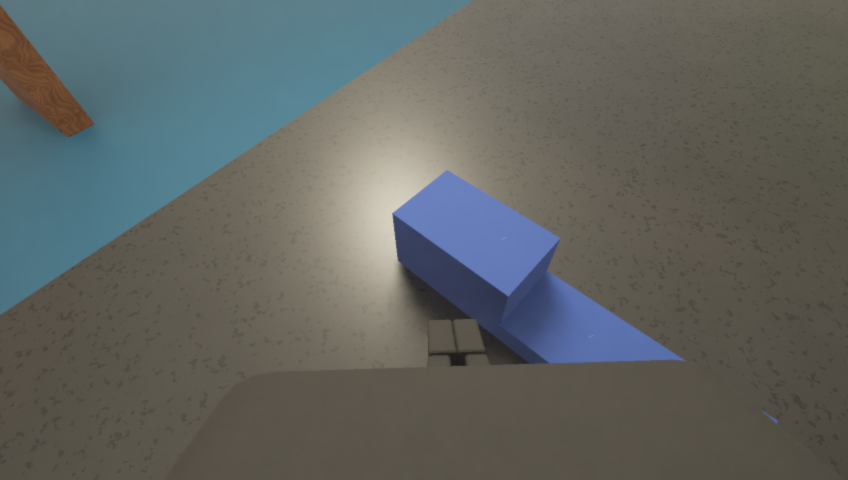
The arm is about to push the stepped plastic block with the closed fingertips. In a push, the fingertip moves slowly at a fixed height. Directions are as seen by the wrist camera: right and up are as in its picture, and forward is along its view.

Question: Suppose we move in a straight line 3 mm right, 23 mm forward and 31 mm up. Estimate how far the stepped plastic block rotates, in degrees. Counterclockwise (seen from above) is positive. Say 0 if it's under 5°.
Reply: -10

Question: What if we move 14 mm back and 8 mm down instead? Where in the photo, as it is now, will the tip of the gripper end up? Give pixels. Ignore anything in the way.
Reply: [455, 372]

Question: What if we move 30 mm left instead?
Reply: [371, 337]
